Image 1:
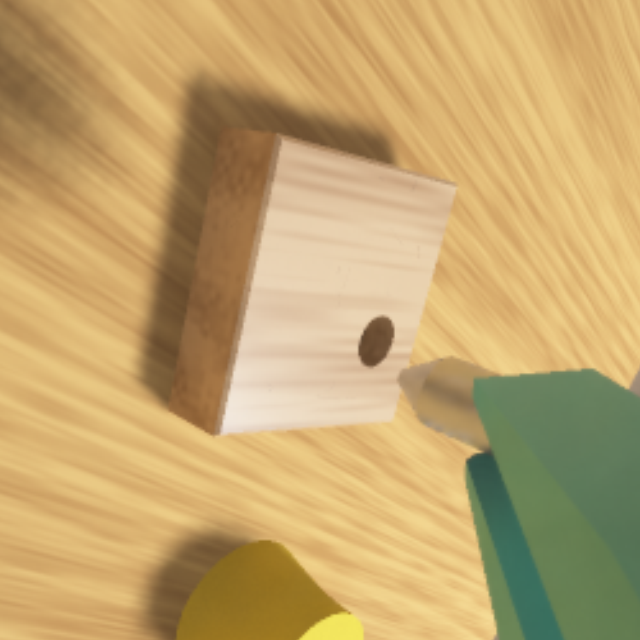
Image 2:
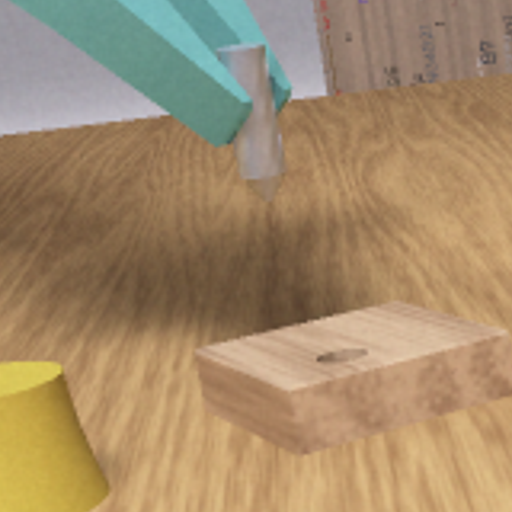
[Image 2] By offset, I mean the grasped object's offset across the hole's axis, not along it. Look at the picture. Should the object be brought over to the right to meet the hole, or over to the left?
right
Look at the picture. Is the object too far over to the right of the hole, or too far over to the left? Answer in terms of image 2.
left
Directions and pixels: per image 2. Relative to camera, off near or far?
Far
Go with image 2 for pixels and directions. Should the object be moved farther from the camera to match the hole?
No
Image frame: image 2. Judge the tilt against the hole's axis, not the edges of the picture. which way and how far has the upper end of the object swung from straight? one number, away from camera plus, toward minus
-4°
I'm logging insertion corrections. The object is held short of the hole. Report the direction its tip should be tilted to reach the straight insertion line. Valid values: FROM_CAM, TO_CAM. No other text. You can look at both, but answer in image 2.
TO_CAM
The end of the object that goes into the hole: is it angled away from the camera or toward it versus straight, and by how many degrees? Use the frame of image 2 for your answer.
Away from the camera, 4°
